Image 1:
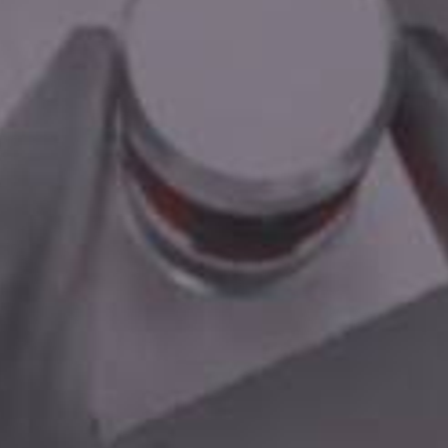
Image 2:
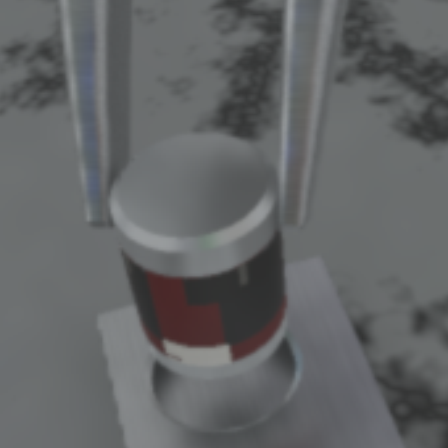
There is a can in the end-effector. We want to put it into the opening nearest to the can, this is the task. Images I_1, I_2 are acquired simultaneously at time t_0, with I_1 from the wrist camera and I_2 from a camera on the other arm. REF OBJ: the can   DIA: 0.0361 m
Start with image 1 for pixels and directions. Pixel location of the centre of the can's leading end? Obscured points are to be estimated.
[242, 154]
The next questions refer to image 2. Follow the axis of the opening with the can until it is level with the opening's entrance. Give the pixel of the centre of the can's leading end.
[223, 363]
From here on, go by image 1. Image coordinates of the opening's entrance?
[236, 168]
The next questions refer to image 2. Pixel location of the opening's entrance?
[222, 366]
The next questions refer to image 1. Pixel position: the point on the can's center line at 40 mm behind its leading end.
[254, 72]
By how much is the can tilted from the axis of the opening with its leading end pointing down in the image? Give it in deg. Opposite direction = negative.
+3
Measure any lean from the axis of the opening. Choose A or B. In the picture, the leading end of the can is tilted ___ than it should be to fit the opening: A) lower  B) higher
A
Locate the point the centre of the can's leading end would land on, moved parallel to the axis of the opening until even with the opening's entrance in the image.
[236, 174]
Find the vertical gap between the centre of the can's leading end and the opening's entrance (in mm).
15.9 mm
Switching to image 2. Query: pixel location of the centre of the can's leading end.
[216, 324]
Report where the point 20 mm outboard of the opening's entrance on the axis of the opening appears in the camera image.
[213, 316]
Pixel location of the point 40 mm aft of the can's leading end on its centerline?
[197, 212]
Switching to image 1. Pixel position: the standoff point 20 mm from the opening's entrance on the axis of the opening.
[244, 141]
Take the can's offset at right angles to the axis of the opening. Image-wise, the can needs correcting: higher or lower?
Higher
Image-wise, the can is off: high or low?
Low
